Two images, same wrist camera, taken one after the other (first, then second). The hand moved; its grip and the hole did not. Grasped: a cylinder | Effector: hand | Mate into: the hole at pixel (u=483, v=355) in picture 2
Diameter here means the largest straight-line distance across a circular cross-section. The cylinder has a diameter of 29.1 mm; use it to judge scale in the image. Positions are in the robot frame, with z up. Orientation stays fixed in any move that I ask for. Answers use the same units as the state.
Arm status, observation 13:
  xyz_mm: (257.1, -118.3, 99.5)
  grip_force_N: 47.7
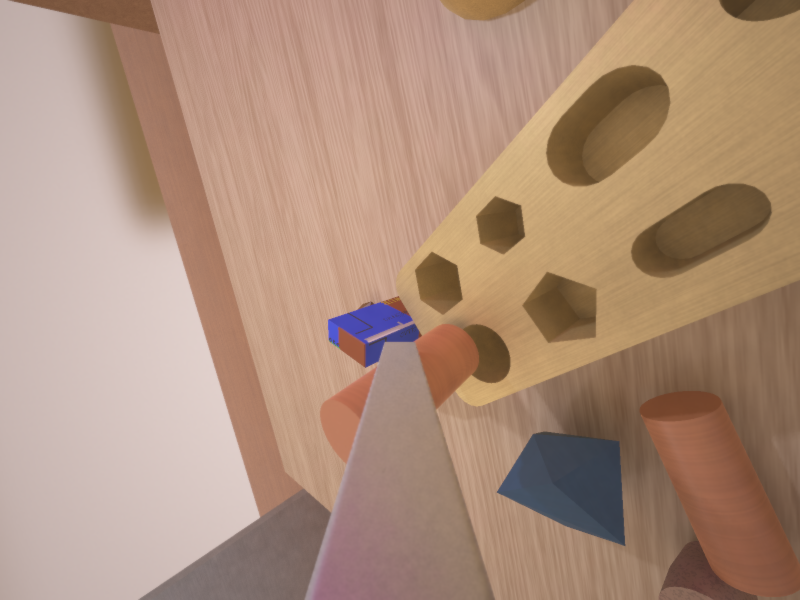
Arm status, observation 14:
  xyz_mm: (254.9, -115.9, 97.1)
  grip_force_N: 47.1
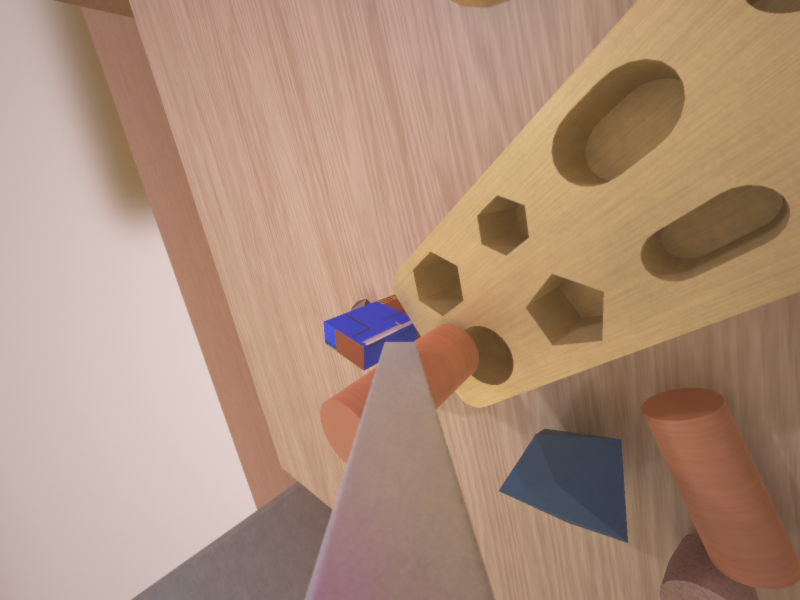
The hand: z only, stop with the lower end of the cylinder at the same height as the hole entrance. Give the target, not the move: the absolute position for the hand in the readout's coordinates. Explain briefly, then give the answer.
Now at (254.9, -115.9, 97.1)
Move by (0.0, 0.0, -1.6)
x: 254.9 + 0.0 = 254.9
y: -115.9 + 0.0 = -115.9
z: 97.1 - 1.6 = 95.5
Final answer: (254.9, -115.9, 95.5)
